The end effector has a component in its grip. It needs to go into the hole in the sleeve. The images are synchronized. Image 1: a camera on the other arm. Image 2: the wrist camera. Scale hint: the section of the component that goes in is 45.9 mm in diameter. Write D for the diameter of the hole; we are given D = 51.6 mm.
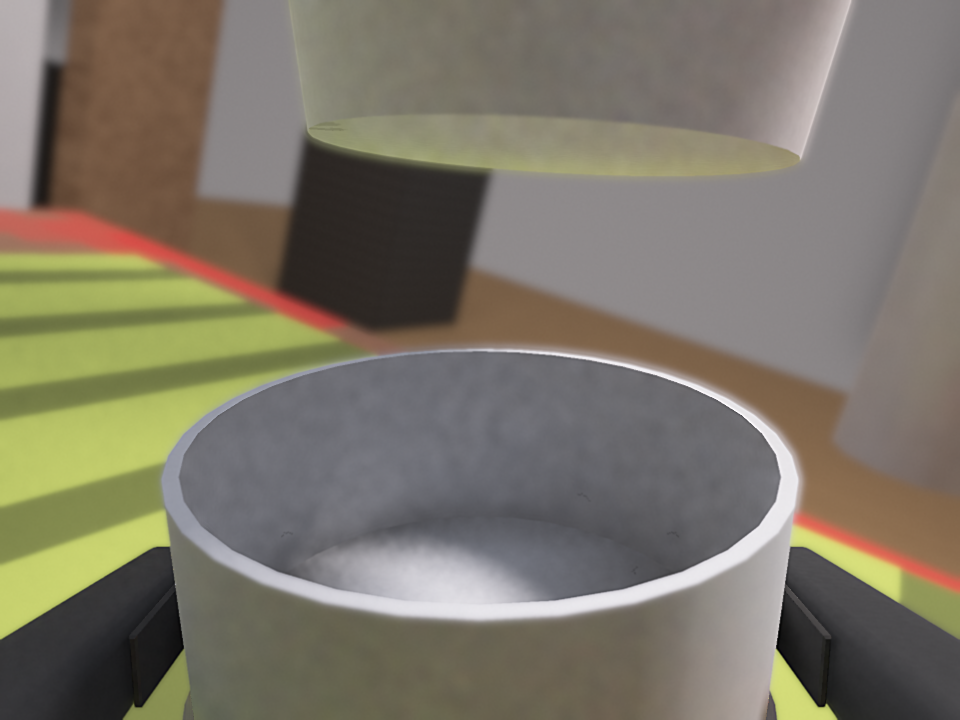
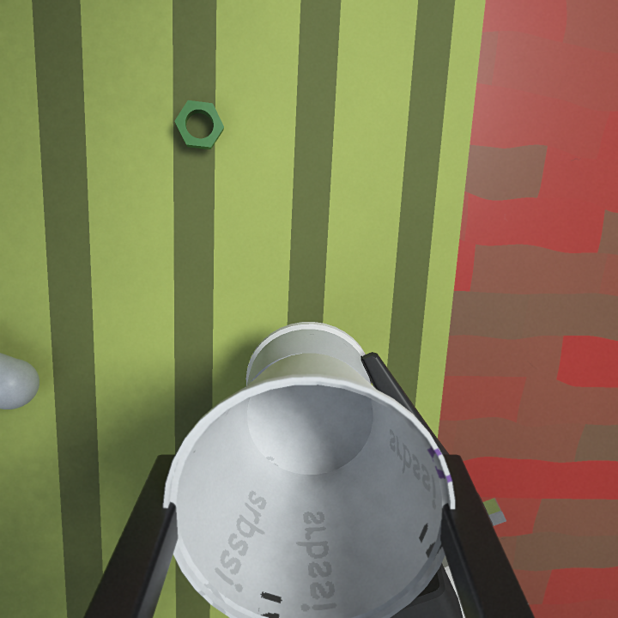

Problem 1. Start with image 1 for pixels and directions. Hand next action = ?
Swing the component's tail end 3 deg left and 9 deg toward the camera, pivoting on its leading end. Move the component 6.0 mm left and 12.9 mm toward the camera. Then slide it straight in.
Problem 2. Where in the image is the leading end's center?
(548, 153)
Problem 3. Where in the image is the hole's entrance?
(480, 433)
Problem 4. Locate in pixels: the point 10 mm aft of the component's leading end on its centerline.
(556, 46)
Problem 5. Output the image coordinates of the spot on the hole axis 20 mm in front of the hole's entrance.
(480, 212)
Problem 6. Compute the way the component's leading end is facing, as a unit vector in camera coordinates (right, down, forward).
[-0.07, 0.98, 0.16]
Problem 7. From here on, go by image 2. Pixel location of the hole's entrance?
(308, 413)
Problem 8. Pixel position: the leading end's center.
(310, 416)
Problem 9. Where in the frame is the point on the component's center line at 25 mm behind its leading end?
(309, 450)
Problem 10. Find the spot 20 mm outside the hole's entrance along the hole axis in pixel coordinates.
(308, 443)
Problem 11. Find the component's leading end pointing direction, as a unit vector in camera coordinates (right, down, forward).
[0.01, -0.20, 0.98]
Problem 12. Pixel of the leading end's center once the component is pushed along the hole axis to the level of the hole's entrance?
(309, 382)
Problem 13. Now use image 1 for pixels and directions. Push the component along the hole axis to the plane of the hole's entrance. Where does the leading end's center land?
(542, 387)
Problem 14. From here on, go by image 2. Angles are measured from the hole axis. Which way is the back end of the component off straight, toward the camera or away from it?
Toward the camera, by 9°.
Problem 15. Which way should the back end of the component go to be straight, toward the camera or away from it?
Away from the camera, by 9°.
